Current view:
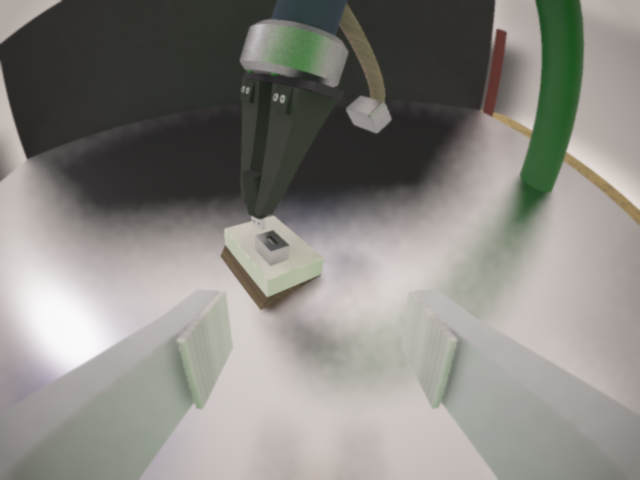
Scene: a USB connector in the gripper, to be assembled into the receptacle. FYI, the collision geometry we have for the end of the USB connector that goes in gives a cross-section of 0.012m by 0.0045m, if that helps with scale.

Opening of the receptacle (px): (272, 240)
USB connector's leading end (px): (259, 226)
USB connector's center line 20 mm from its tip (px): (256, 206)
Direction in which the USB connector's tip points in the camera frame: [0.01, 0.77, 0.64]
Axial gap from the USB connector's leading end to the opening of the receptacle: 3 mm
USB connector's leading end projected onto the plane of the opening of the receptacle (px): (259, 229)
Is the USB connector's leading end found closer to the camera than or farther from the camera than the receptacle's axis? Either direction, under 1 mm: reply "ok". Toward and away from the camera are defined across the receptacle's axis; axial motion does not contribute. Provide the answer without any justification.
Farther
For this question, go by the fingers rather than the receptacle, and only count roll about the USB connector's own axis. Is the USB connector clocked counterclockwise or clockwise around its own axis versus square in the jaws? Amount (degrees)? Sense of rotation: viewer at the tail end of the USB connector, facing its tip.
Unclear from this view: somewhere between 1° clockwise and 27° counterclockwise. I'd look again from closer, or from another side.
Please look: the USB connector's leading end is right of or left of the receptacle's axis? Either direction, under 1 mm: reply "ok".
Left
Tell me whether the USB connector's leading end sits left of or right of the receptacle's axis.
Left
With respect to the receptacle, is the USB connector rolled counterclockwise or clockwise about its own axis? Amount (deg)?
Hard to tell from this view: probably between 1° clockwise and 27° counterclockwise. I'd look again from closer, or from another side.
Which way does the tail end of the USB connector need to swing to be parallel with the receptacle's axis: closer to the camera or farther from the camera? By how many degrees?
4° farther
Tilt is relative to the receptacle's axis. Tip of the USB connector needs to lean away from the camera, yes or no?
No
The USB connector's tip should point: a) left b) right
a
